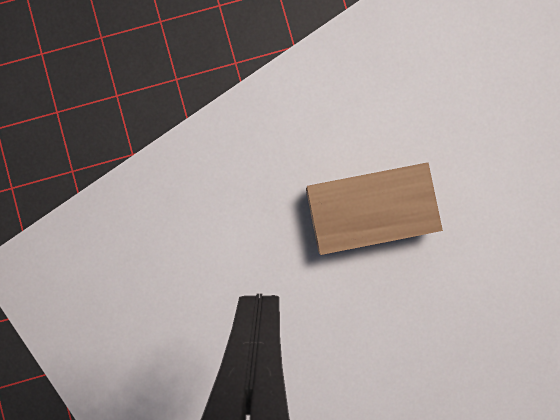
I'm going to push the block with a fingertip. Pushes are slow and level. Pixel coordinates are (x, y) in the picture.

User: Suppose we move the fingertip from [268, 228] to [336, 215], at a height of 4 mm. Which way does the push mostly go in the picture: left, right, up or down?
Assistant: right

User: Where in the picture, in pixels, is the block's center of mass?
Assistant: [371, 208]

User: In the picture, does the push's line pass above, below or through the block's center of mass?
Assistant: Through it

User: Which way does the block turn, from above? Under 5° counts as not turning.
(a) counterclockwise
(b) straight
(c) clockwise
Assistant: b
